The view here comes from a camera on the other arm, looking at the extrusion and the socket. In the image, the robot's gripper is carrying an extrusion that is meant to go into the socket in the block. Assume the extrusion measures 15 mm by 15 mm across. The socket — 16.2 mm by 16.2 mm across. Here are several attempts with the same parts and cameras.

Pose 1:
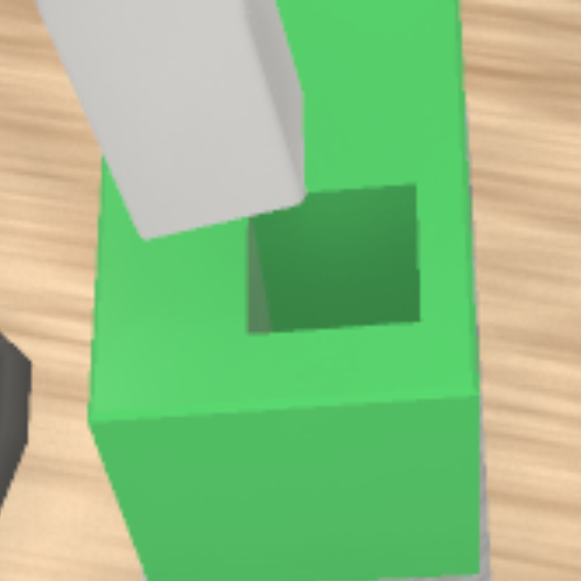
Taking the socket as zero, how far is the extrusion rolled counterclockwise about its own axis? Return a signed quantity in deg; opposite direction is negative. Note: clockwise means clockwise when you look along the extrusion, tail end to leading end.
2
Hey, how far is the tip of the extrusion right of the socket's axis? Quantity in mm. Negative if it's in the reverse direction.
-8.6
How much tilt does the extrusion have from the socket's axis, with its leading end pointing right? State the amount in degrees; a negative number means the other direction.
8
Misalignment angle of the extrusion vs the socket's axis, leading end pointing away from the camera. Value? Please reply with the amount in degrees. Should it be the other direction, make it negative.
-6
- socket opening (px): x=332, y=258

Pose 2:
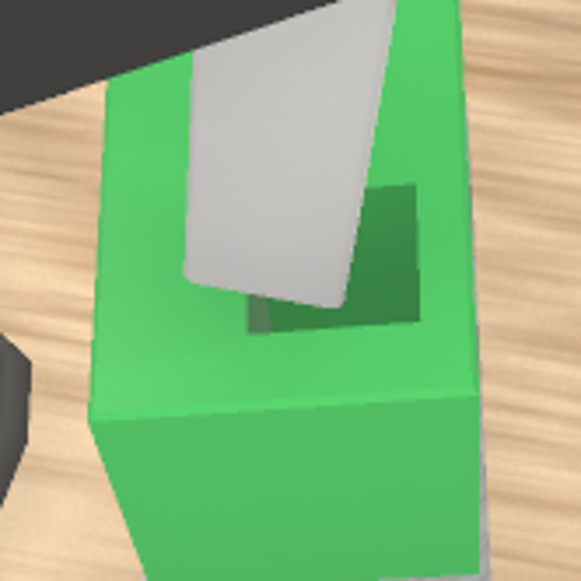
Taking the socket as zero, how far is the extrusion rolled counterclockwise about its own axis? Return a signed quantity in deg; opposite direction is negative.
-9
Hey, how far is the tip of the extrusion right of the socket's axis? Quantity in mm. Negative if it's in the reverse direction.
-5.0
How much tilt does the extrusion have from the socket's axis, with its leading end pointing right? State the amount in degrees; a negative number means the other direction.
-11
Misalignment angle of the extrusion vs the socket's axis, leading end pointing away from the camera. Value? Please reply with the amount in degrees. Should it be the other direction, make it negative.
0
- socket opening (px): x=332, y=258

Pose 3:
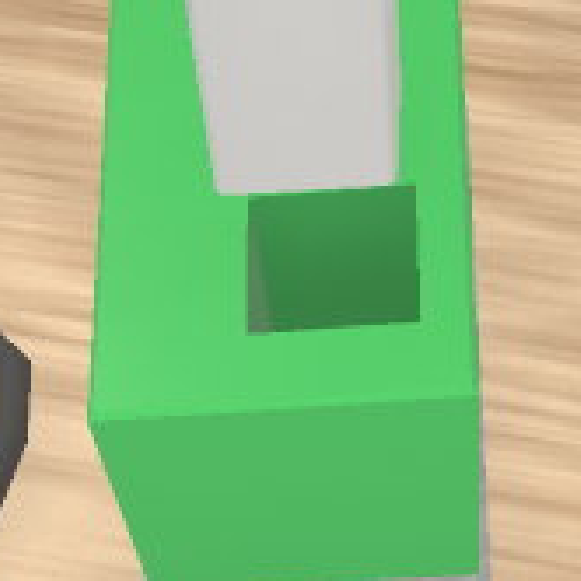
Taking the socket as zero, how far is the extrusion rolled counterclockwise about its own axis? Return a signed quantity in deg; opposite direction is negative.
-2
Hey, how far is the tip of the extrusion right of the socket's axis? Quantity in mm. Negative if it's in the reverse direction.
-0.6
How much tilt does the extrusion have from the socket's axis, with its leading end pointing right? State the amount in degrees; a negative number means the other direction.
-1
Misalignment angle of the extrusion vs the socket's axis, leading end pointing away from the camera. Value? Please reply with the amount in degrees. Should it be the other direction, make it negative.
-10
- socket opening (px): x=332, y=258
